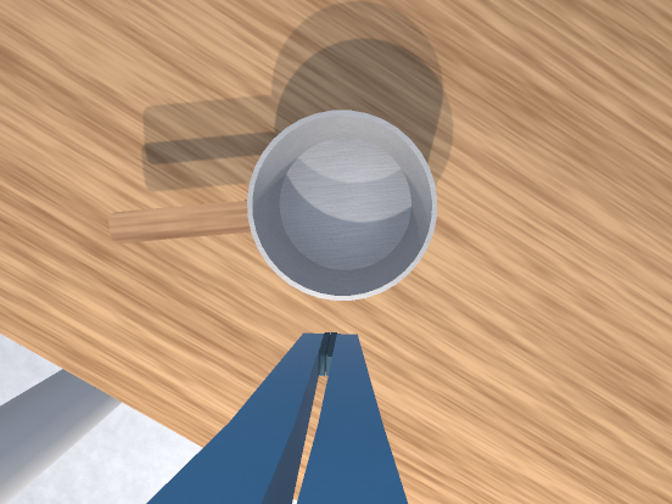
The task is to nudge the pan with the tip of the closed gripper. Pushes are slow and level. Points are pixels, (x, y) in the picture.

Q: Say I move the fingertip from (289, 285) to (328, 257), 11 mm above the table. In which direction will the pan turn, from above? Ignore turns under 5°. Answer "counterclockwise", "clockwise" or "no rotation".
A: counterclockwise

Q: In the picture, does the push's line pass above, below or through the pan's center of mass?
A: Below it

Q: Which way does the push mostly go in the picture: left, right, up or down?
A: right
